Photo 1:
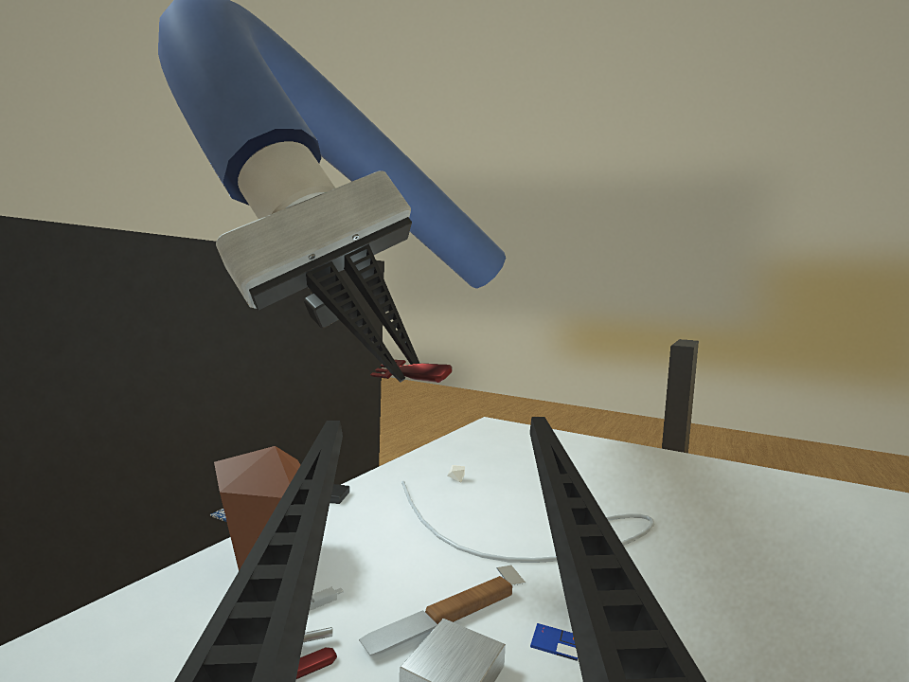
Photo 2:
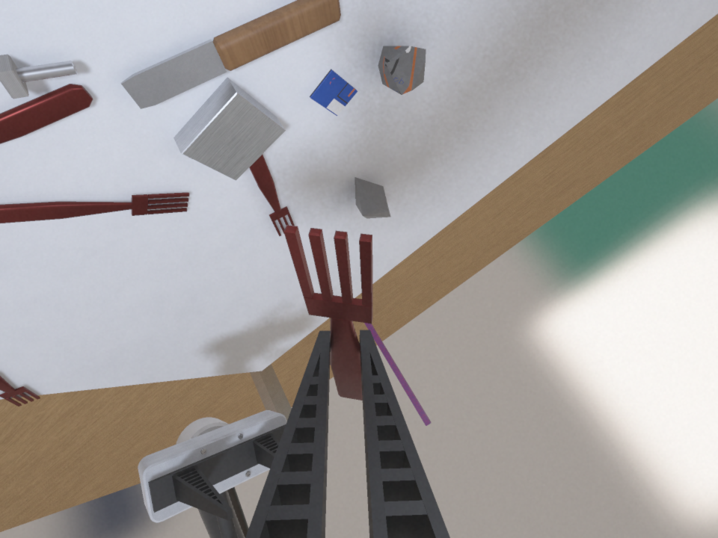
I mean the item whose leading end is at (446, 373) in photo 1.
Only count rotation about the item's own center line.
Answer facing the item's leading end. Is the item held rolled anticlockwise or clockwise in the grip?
Anticlockwise

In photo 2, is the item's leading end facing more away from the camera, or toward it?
Away

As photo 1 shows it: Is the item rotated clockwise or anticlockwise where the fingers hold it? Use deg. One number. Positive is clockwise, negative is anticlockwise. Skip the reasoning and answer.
-12
